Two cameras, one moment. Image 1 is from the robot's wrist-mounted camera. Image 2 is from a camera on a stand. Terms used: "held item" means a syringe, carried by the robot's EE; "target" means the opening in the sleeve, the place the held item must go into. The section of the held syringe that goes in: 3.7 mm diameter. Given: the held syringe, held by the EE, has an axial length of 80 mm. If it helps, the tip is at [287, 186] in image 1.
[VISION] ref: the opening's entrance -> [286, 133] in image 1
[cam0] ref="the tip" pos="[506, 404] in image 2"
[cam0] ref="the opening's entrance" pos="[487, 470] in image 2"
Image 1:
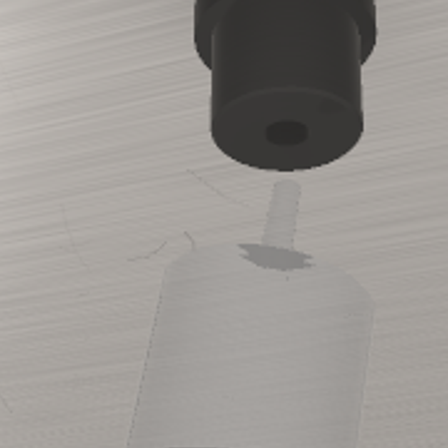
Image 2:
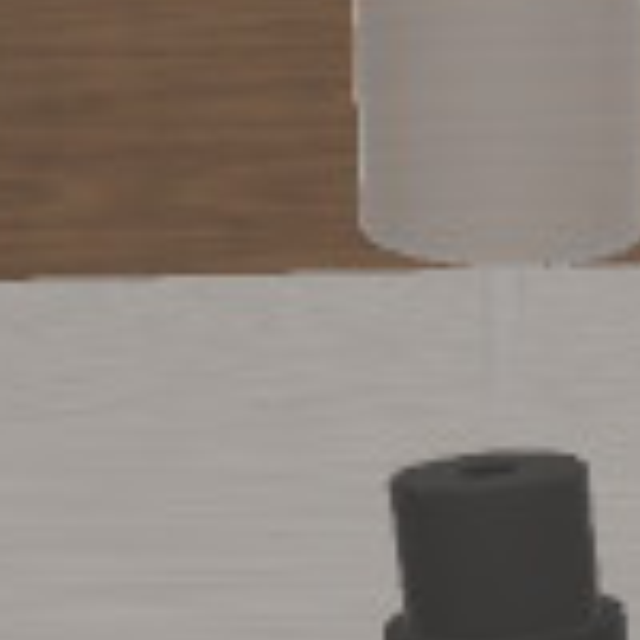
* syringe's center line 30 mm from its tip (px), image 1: [244, 433]
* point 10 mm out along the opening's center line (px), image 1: [288, 211]
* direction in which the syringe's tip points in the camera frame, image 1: [0.18, -0.86, 0.48]
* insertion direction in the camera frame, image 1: [0.02, -0.89, 0.46]
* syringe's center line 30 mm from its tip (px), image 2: [499, 34]
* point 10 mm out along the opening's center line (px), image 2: [474, 349]
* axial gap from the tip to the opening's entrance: 4.9 mm
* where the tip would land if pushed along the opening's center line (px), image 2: [512, 462]
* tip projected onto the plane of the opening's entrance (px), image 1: [286, 149]

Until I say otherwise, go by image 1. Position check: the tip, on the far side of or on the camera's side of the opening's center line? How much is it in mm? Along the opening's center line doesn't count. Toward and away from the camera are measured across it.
far side, 3.2 mm

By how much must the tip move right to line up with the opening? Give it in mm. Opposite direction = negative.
0.0

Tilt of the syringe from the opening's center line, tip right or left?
right

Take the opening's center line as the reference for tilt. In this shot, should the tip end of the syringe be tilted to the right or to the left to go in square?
It should be tilted to the left.

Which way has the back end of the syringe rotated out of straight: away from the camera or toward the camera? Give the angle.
Toward the camera, 3.0°

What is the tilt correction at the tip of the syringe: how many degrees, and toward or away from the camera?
3.0° toward the camera

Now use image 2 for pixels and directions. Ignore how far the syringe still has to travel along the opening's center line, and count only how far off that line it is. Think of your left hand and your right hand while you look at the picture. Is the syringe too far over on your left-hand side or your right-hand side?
It's too far over on the right-hand side.

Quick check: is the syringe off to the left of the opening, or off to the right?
It's off to the right.
